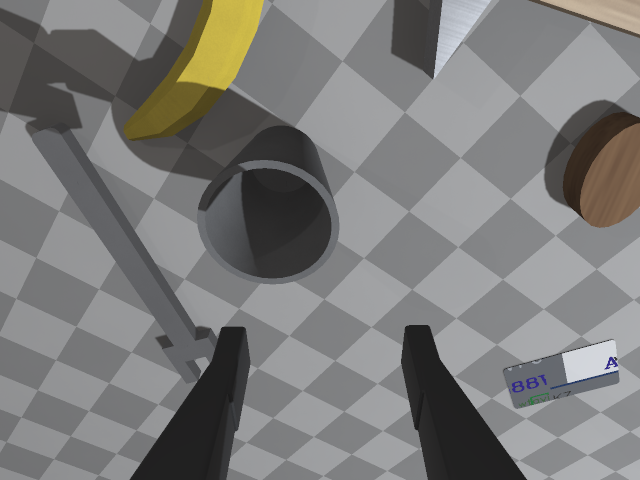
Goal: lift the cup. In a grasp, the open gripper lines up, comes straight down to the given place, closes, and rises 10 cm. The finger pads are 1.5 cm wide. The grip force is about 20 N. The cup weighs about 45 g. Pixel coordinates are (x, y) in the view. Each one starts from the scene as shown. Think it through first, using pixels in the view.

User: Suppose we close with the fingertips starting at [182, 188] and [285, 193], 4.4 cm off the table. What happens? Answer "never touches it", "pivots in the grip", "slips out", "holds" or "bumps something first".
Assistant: Way in: clear.
The fingers overlap it by 3.6 cm from their tips.
Width at the pads: 0.6 cm
Once gripped, the pads press on it about 10° from head-on.
Weight: about 45 g
Center of mass: [277, 188], 2.7 cm horizontally from the middle of where it's gripped
The pads can hold that.
Answer: holds

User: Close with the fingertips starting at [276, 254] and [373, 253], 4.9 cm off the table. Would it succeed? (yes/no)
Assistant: Way in: a finger hits the cup at [254, 275].
Answer: no

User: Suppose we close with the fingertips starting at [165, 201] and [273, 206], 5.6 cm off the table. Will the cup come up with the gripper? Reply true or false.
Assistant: Way in: clear.
The fingers overlap it by 2.4 cm from their tips.
Width at the pads: 0.8 cm
Once gripped, the pads press on it head-on.
Weight: about 45 g
Center of mass: [277, 188], 2.8 cm horizontally from the middle of where it's gripped
The pads can hold that.
Answer: true

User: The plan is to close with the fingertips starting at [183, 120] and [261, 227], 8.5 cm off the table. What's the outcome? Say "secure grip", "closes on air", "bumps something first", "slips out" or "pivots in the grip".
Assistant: Way in: clear.
Between the pads: nothing. They close 0.5 cm short of it.
Answer: closes on air

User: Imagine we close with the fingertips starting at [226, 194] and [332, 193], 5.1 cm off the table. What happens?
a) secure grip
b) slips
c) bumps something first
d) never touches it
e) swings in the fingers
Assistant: Way in: a finger hits the cup at [199, 205].
Answer: c

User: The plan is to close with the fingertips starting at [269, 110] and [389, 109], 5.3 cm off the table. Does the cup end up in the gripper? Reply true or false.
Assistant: Way in: clear.
Between the pads: nothing. They close 0.5 cm to the side of it.
Answer: false
